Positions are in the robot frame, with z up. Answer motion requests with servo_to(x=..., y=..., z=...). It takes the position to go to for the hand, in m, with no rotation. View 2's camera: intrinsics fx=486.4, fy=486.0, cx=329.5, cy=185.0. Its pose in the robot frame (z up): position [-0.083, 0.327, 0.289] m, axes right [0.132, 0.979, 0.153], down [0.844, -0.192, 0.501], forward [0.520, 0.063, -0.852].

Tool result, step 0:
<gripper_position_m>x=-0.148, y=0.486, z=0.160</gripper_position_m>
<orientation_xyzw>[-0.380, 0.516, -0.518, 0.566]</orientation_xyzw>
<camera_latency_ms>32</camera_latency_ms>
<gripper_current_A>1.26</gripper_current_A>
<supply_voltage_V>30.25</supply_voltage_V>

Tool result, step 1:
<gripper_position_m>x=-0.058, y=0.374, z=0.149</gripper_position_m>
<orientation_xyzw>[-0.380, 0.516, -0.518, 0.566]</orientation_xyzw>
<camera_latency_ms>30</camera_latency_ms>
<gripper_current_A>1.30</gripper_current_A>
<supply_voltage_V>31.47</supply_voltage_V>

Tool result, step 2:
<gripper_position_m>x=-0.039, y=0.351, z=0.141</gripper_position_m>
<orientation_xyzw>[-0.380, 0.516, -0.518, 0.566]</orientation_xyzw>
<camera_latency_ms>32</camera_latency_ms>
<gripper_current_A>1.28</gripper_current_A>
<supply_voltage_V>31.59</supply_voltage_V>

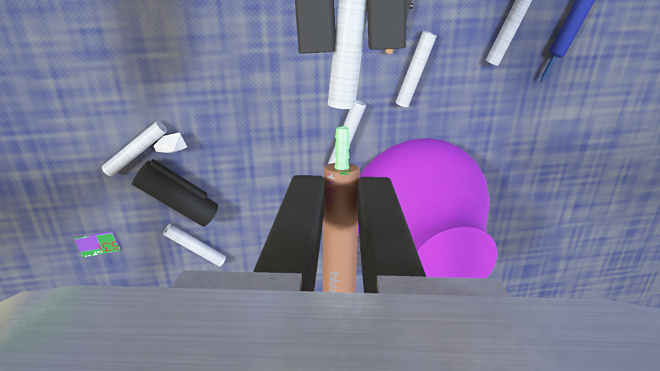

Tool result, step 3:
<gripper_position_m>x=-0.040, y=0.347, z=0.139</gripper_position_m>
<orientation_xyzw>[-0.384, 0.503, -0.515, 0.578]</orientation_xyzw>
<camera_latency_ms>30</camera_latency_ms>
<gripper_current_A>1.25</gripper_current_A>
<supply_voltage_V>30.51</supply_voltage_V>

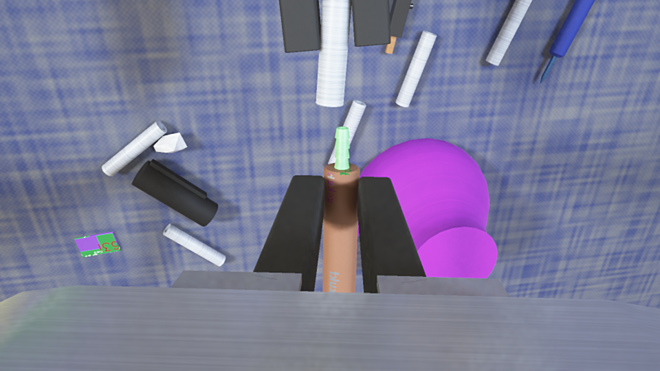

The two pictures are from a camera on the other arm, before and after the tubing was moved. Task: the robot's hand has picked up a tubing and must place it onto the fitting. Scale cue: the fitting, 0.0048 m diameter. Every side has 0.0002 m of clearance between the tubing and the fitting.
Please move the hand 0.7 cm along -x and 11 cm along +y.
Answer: servo_to(x=-0.047, y=0.457, z=0.139)
